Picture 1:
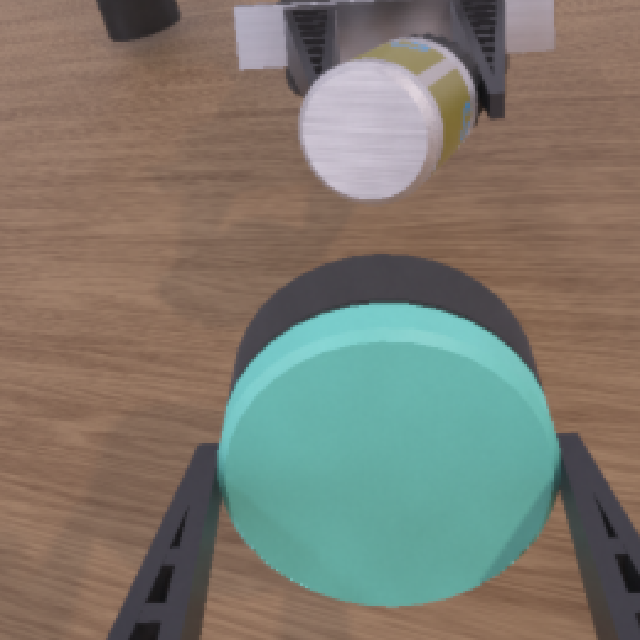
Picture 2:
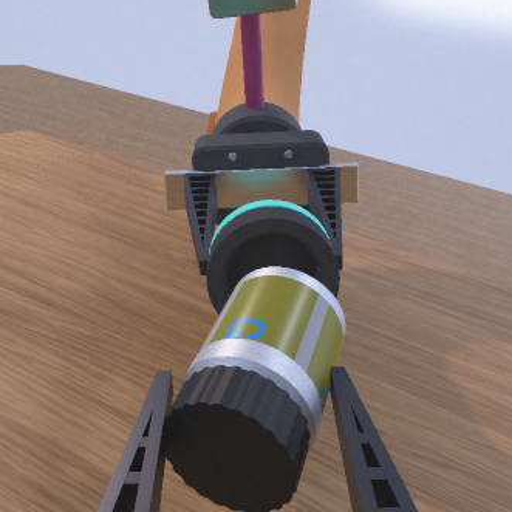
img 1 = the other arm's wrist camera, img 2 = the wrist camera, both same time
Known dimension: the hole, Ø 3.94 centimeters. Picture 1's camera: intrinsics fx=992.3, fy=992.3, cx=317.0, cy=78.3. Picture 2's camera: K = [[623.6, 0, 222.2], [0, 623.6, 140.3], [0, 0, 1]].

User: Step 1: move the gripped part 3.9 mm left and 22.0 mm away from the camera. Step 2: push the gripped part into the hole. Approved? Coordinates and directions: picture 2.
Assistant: No. Tilt the gripped part's rear end 21° right and 7° towards the camera, pivoting on its leading end. Then make that move, and push it straight in.
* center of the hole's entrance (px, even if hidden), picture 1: (383, 387)
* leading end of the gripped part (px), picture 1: (363, 136)
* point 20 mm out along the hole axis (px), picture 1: (380, 325)
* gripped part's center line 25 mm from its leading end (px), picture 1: (395, 113)
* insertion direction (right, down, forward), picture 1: [-0.03, 0.33, -0.94]
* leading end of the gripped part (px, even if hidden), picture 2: (288, 312)
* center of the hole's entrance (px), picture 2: (273, 280)
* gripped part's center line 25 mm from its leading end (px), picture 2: (264, 370)
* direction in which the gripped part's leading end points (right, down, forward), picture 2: [0.35, -0.39, 0.85]
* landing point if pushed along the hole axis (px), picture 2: (275, 230)
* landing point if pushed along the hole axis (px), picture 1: (367, 281)
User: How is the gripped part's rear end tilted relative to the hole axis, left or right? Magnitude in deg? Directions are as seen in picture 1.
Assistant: 20° right
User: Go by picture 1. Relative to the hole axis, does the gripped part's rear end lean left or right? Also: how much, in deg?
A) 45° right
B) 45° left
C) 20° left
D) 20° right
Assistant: D
